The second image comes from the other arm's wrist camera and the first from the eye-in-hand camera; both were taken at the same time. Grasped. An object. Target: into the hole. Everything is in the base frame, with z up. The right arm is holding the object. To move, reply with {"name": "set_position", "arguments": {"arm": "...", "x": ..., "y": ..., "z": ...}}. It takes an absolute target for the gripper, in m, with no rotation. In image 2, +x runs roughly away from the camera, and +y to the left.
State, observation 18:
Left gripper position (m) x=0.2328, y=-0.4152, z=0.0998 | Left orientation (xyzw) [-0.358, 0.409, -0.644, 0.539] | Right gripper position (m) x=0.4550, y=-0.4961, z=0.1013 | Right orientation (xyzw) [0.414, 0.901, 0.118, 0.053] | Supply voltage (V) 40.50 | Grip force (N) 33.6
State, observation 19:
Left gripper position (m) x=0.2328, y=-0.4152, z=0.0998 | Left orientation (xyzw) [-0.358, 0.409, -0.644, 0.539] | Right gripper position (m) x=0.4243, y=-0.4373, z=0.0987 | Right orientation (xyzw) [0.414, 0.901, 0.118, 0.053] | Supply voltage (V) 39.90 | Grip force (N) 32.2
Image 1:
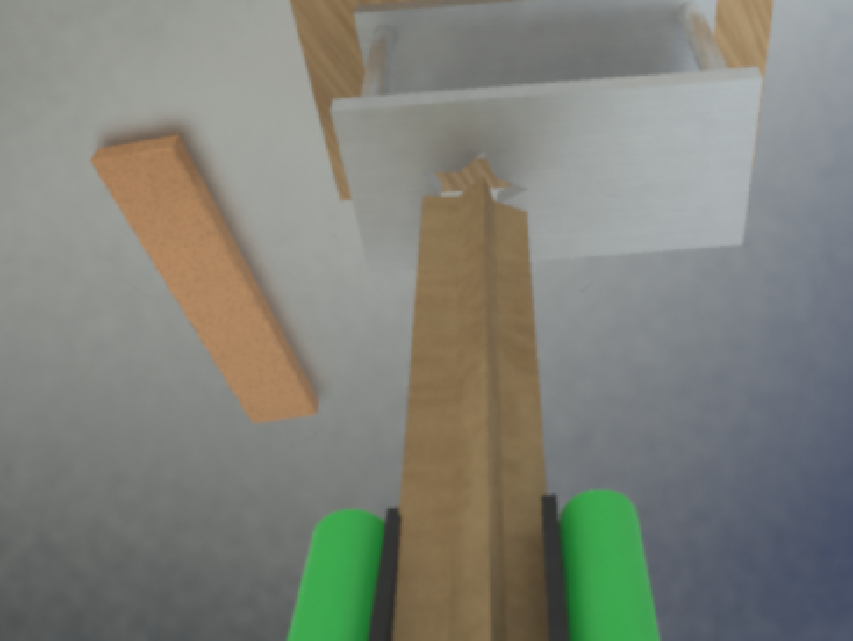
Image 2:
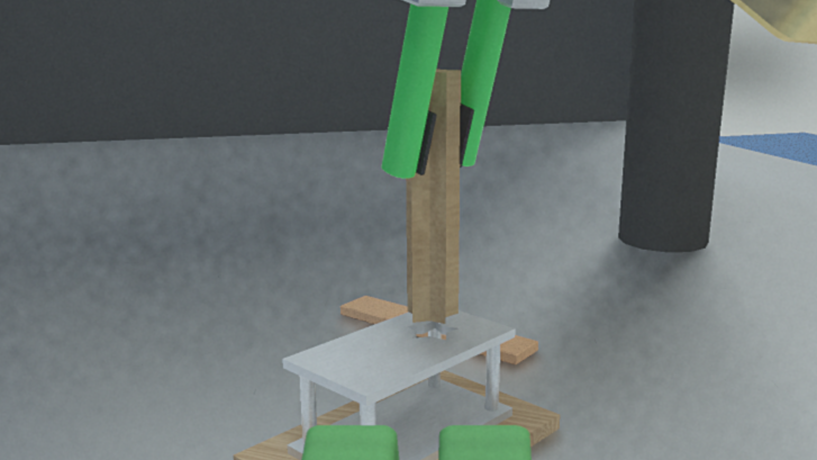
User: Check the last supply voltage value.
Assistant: 39.90 V
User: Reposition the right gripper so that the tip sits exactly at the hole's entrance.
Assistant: {"name": "set_position", "arguments": {"arm": "right", "x": 0.4244, "y": -0.4373, "z": 0.0929}}
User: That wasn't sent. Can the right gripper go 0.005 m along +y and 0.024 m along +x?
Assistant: {"name": "set_position", "arguments": {"arm": "right", "x": 0.4483, "y": -0.4323, "z": 0.0987}}
